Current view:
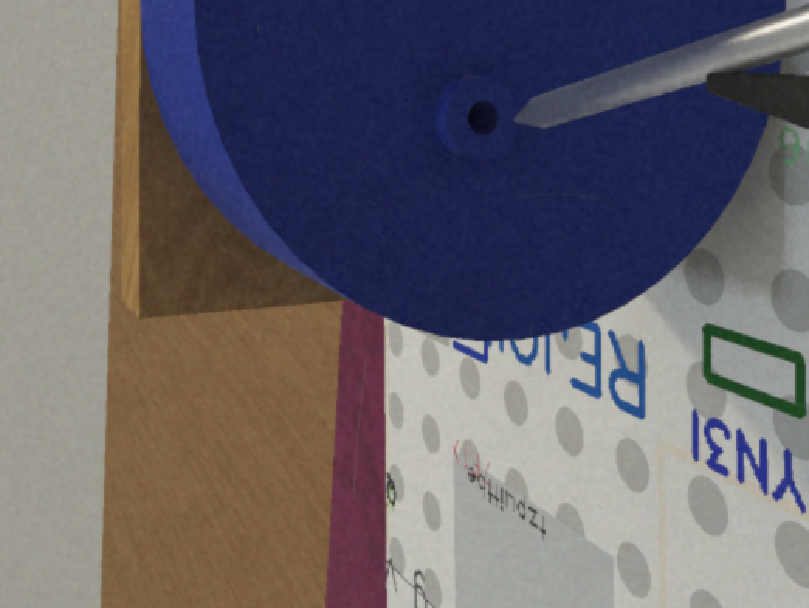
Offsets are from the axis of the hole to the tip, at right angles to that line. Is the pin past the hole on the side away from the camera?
Yes
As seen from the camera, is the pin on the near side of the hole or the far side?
far
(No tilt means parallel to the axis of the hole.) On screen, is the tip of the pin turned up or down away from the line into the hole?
down
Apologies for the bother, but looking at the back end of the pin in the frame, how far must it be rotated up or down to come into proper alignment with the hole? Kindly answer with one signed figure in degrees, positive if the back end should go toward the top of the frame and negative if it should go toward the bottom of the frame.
-14°
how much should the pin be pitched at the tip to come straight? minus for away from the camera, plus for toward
+3°
